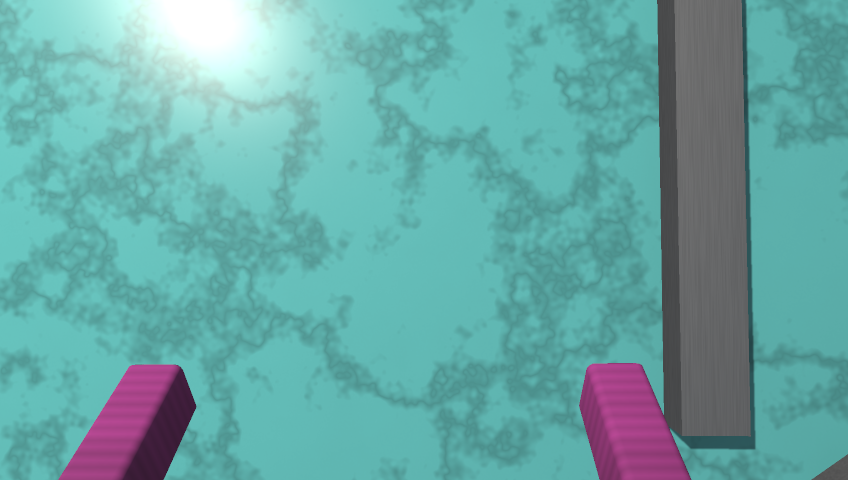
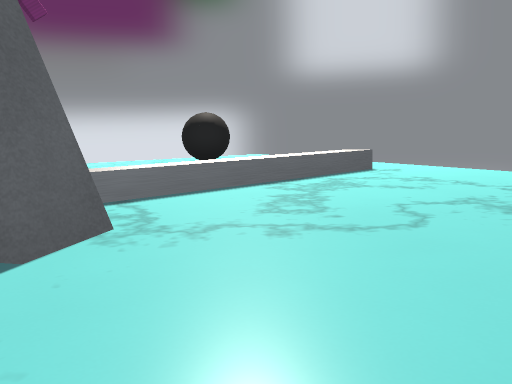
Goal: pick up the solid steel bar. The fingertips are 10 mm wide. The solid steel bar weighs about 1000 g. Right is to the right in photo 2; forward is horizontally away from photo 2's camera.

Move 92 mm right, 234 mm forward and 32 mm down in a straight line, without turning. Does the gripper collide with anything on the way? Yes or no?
No
